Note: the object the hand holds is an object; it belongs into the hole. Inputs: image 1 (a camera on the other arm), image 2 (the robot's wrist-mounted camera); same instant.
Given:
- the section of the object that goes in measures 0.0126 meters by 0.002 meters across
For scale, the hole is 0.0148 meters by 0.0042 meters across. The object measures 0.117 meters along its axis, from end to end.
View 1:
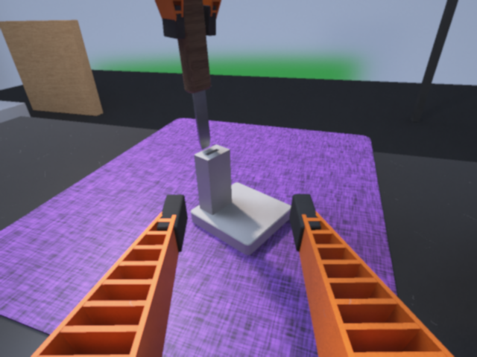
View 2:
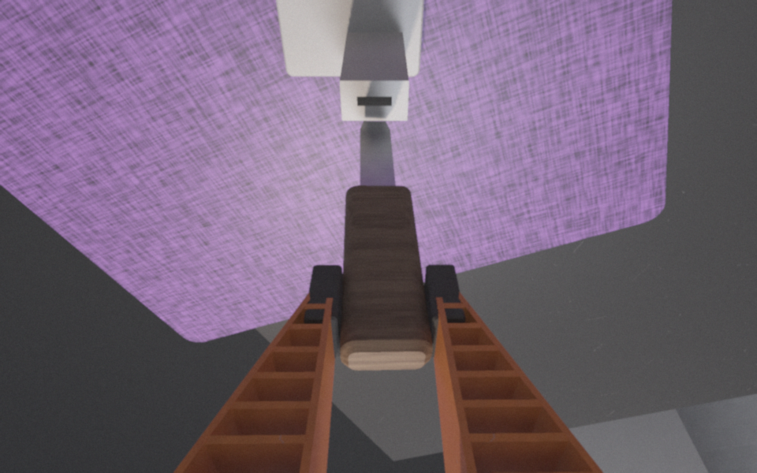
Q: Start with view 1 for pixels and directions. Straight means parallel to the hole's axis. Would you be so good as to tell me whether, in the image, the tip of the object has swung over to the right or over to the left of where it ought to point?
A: It has swung 2° over to the right.
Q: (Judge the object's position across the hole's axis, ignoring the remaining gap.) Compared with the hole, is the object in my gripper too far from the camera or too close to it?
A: It's too far from the camera.
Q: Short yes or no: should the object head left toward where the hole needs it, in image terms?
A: No
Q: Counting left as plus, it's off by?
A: 5.7 mm
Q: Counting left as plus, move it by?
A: -5.7 mm
